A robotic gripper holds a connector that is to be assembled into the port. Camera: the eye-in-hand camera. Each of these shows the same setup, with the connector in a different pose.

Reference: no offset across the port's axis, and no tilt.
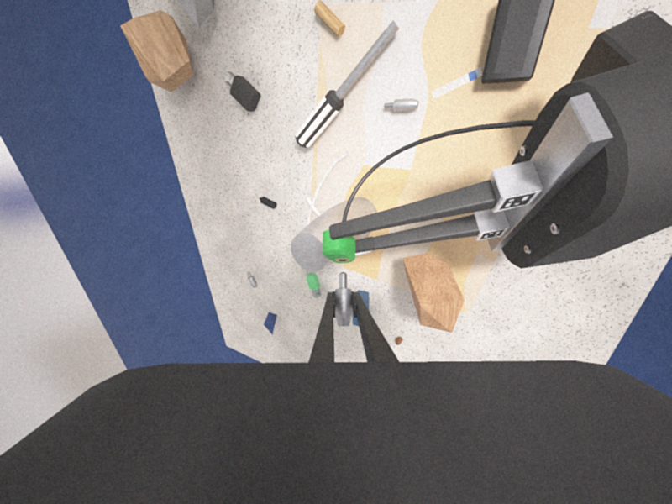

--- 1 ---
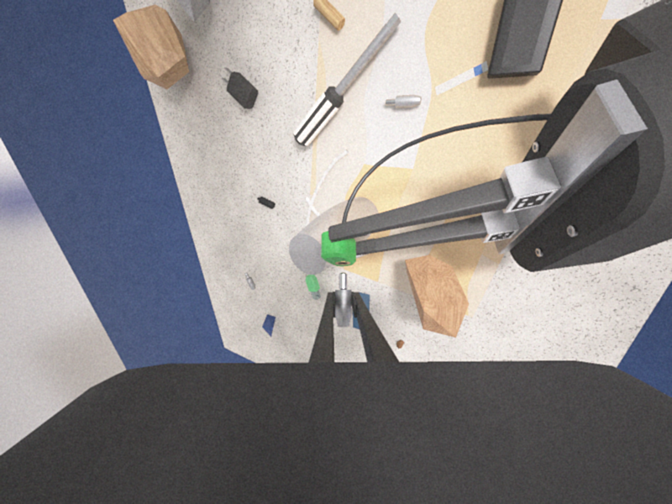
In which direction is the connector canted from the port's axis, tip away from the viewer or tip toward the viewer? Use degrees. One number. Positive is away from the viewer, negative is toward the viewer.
-6.9
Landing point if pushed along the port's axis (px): [343, 265]

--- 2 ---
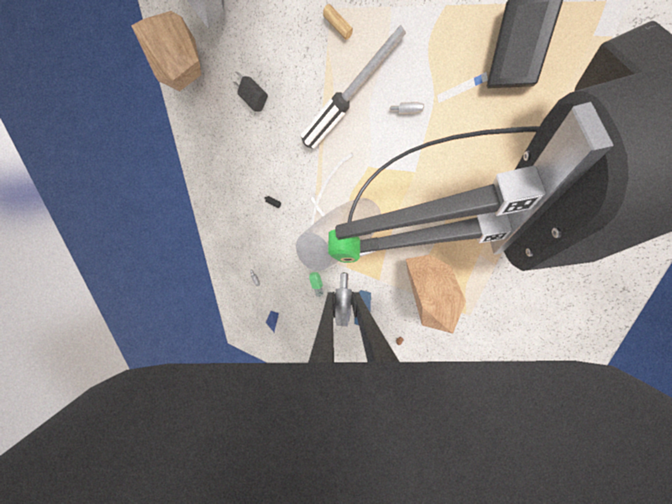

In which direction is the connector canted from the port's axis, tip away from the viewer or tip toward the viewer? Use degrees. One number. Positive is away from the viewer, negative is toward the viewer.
0.1
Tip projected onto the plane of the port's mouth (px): [344, 258]

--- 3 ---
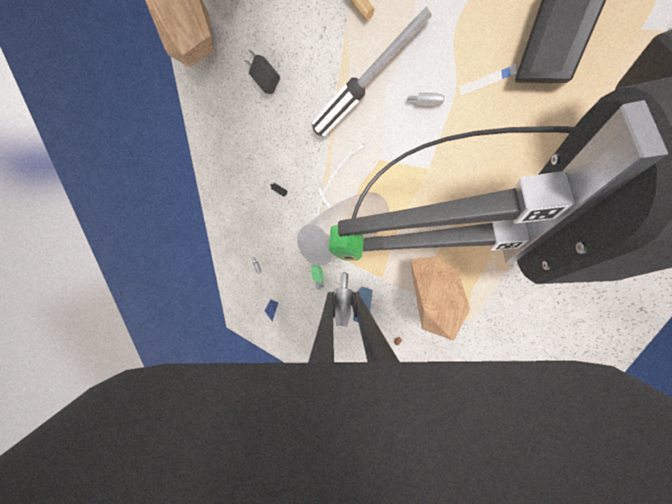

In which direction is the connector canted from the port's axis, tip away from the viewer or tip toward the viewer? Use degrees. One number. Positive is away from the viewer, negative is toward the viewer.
2.2
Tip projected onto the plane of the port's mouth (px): [345, 259]

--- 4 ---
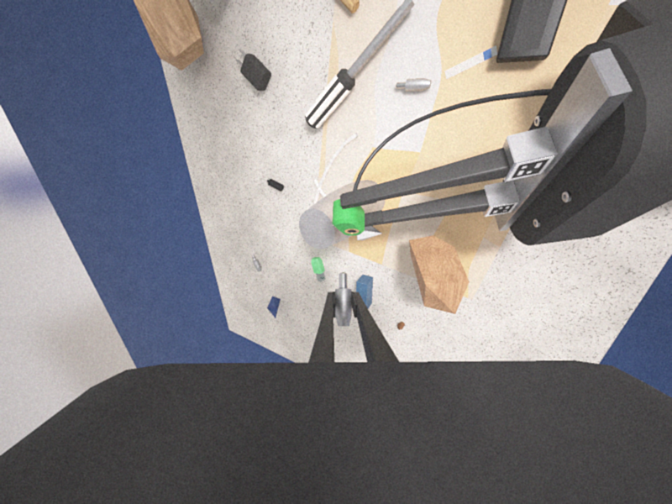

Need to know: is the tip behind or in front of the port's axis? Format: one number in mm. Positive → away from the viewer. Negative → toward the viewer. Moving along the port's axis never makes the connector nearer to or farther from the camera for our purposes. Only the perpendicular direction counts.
3

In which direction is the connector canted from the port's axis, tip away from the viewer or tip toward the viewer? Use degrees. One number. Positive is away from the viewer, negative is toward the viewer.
1.1
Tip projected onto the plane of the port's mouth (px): [343, 232]

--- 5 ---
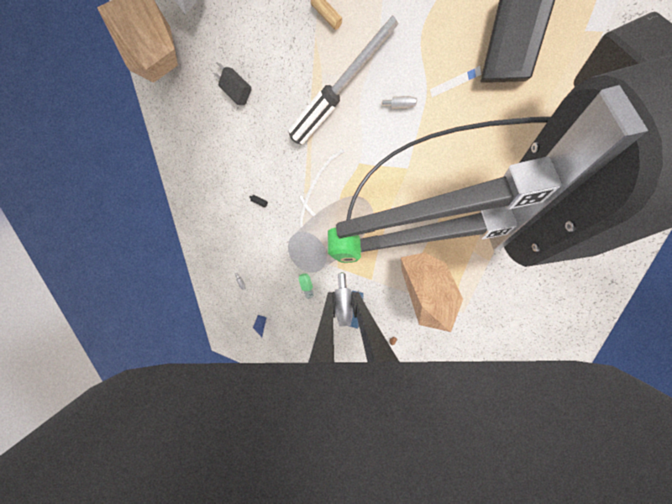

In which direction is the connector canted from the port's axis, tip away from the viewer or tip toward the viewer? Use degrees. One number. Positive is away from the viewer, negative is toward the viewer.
0.0
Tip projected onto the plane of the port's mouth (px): [341, 262]

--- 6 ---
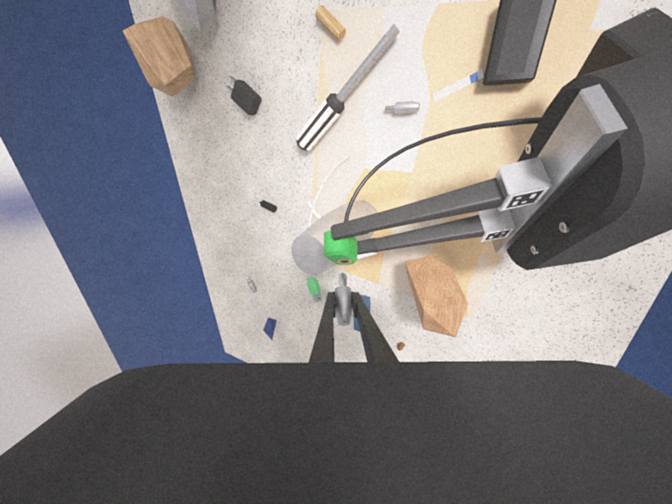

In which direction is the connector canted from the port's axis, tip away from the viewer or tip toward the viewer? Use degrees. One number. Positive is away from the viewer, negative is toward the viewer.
11.7
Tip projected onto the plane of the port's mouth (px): [342, 264]
